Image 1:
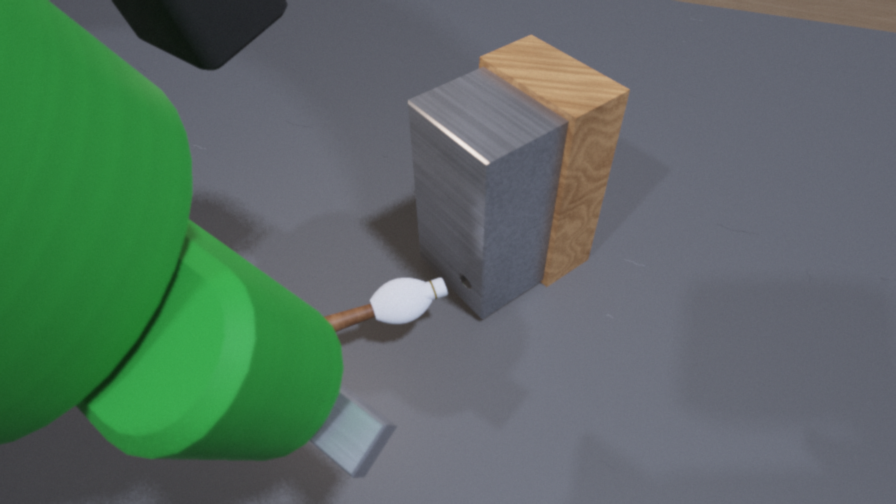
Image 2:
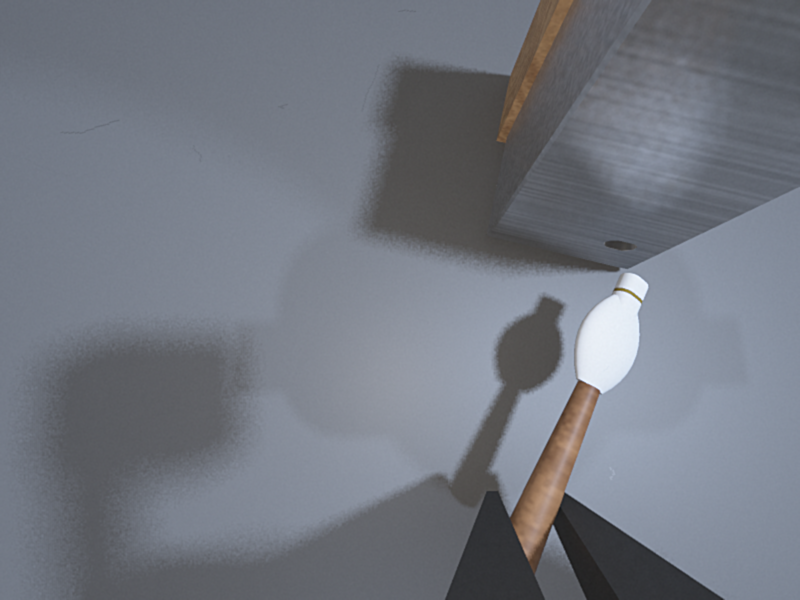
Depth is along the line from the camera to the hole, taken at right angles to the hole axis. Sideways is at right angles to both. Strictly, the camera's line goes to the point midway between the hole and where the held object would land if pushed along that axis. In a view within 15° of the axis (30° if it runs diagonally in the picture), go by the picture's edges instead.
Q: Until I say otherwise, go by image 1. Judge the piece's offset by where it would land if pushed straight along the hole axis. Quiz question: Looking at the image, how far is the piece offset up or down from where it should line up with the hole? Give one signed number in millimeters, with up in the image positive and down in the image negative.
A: +2.2 mm
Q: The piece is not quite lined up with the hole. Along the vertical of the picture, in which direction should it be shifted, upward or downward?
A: Downward
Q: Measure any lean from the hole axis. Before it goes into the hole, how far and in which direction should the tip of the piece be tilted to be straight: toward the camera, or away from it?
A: 8.3° away from the camera
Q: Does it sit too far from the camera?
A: No.
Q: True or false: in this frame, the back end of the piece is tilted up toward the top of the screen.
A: True
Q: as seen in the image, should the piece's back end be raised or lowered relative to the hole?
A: it should be lowered.
